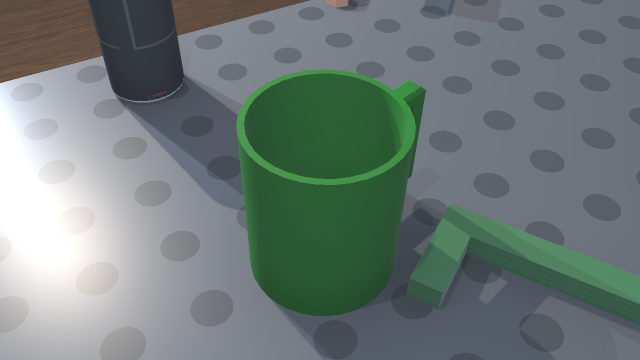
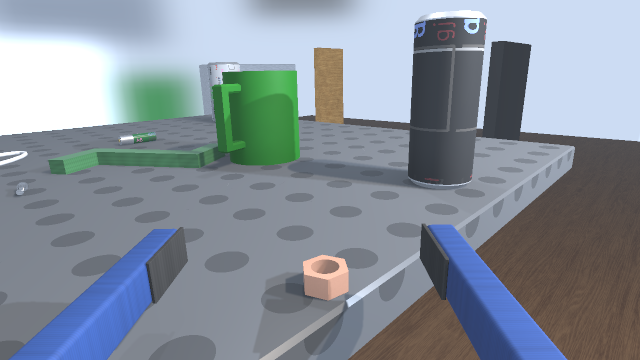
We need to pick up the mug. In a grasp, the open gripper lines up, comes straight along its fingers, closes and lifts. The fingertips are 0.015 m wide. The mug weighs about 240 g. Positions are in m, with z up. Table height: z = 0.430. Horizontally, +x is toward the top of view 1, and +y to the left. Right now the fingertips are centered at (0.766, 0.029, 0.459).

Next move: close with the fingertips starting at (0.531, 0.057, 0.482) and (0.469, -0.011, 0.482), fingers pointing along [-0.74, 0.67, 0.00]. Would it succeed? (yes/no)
yes
